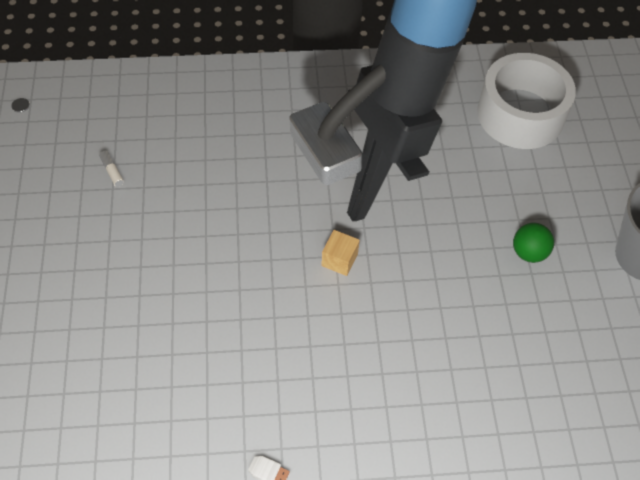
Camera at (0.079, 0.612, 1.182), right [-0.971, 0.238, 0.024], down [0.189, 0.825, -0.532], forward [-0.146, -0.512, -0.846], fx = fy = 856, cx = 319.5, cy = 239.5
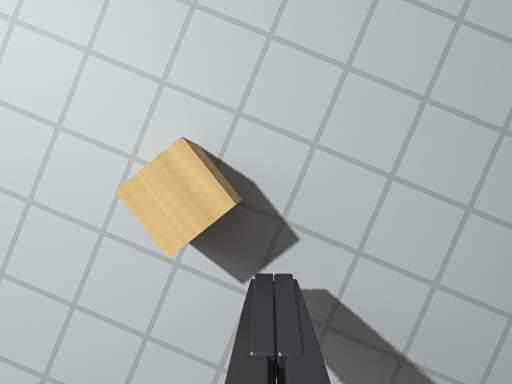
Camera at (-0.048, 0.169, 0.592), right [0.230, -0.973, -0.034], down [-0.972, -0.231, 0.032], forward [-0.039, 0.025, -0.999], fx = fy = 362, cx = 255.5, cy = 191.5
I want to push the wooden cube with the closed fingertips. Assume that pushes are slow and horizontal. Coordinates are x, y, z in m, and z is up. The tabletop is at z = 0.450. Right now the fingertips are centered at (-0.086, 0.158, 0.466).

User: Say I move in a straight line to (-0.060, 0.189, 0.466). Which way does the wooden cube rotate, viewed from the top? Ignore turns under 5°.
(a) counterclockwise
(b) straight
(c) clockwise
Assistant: a

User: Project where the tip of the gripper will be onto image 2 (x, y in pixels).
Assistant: (207, 198)
